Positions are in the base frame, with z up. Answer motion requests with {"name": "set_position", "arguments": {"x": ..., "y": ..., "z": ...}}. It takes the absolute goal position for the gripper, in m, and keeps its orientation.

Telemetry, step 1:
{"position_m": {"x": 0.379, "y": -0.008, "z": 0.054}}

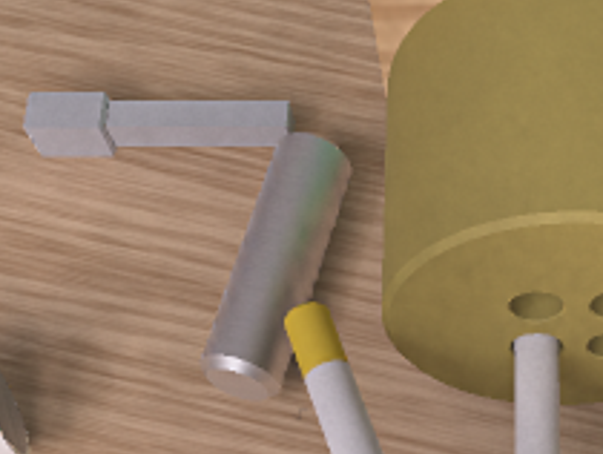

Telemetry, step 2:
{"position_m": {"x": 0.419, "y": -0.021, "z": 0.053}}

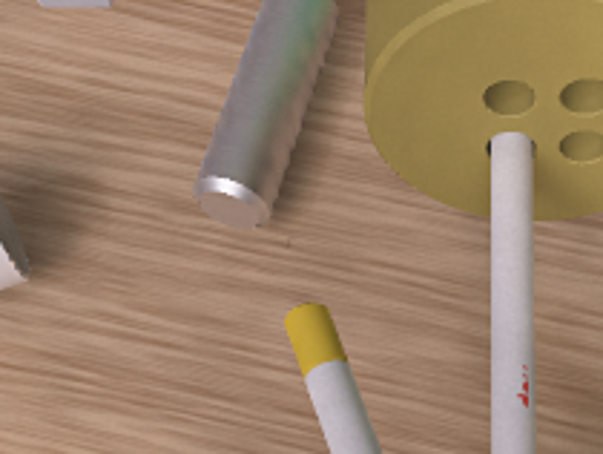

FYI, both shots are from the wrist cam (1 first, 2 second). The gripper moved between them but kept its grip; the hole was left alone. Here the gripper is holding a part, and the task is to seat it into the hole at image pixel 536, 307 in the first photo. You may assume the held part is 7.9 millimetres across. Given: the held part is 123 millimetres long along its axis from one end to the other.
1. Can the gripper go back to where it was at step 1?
{"name": "set_position", "arguments": {"x": 0.379, "y": -0.008, "z": 0.054}}
